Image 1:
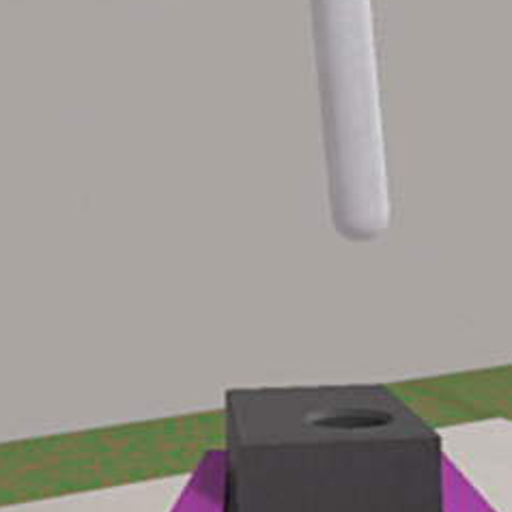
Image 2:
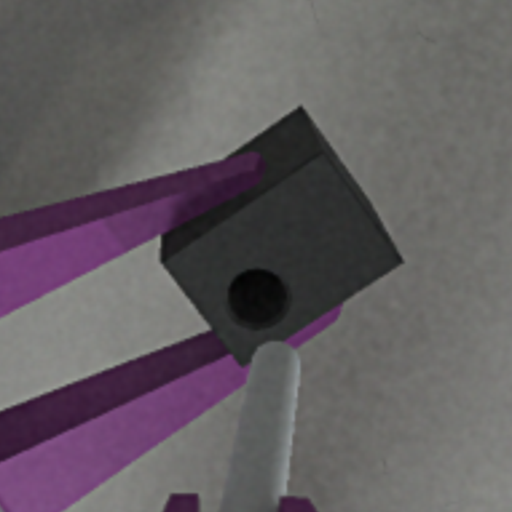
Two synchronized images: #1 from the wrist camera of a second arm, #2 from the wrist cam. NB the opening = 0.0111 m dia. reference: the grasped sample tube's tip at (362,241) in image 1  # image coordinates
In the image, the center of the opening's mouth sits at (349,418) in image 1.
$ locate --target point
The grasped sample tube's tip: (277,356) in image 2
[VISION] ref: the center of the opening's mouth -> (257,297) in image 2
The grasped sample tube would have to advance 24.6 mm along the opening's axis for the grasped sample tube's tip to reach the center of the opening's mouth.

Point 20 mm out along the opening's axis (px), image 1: (346,274)
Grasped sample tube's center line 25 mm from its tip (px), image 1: (345,59)
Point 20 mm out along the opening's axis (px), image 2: (263,337)
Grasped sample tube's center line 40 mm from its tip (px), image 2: (259,464)
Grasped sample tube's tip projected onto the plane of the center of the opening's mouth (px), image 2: (267,305)
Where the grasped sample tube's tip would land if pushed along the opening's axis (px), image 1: (365,416)

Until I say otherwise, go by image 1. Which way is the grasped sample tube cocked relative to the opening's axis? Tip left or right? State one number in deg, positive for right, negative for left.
4

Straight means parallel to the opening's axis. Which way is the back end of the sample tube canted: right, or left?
It's canted left.

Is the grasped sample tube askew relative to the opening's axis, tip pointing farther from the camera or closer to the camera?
Farther

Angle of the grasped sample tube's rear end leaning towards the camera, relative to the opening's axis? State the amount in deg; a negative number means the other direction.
6

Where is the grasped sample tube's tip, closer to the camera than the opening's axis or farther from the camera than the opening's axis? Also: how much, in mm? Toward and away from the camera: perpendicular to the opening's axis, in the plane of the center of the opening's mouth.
Farther, 1.1 mm

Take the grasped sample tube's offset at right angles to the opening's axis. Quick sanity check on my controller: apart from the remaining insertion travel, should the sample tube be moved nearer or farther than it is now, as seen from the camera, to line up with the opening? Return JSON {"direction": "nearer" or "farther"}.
{"direction": "nearer"}

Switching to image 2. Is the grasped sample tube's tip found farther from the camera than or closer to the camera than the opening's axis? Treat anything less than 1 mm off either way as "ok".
Farther

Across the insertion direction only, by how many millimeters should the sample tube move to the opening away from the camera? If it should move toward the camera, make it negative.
-1.9 mm
